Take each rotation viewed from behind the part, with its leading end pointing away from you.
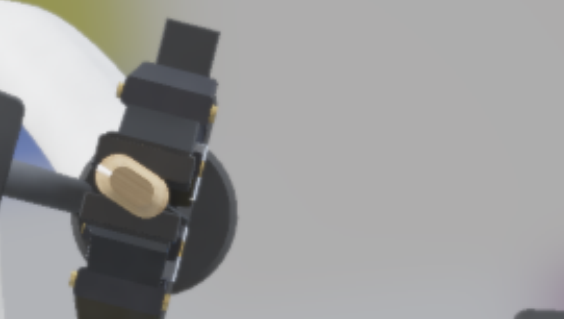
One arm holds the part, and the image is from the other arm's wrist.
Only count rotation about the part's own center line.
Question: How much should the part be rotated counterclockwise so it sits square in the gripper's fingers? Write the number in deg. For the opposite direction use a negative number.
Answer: -19
